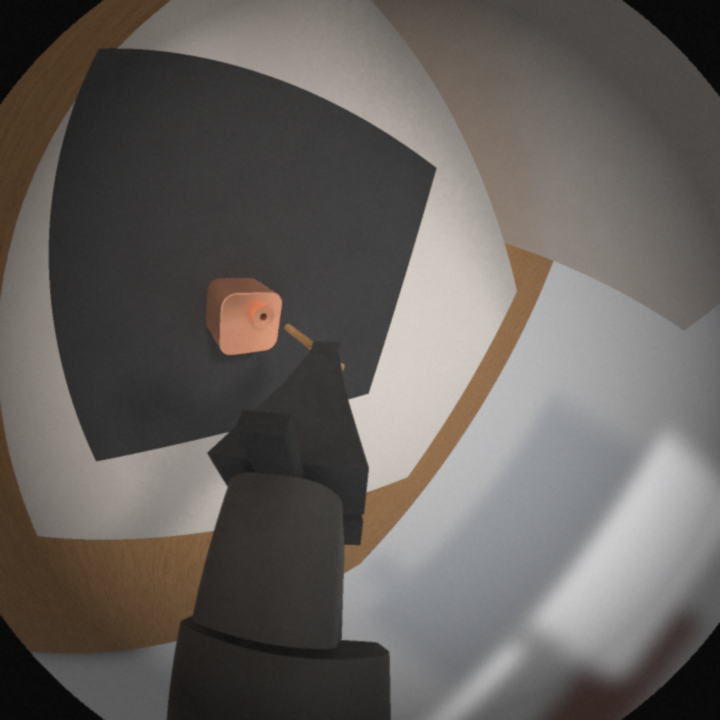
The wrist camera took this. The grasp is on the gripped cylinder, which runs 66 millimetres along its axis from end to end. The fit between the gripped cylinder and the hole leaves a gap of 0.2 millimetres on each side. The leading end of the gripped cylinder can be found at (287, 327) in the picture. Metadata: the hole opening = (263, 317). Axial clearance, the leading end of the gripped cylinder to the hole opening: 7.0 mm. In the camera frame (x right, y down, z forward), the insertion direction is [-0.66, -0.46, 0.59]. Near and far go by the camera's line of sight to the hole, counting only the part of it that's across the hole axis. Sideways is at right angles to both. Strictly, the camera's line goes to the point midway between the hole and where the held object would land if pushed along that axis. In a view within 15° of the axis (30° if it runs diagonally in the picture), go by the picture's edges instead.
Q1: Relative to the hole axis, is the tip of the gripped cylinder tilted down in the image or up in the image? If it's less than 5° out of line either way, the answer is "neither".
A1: neither
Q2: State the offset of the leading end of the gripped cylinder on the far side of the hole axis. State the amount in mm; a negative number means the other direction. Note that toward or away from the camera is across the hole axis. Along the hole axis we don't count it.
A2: +17.8
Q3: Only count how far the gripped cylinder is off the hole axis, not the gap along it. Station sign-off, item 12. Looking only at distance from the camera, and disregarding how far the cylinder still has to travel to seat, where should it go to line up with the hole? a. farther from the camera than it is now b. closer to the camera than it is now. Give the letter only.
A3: b
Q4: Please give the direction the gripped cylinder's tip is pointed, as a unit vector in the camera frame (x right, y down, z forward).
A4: [-0.66, -0.44, 0.61]
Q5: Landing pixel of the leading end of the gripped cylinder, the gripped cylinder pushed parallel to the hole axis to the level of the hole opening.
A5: (283, 323)
